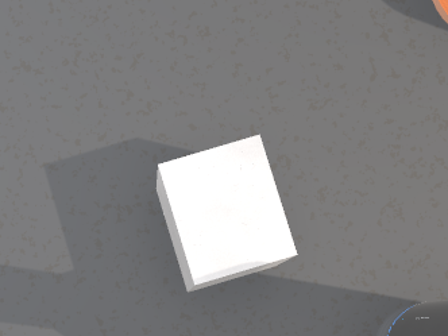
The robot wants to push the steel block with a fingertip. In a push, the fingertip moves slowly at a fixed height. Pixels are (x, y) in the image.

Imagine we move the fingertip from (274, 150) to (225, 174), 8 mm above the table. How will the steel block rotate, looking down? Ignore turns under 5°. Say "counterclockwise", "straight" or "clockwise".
counterclockwise
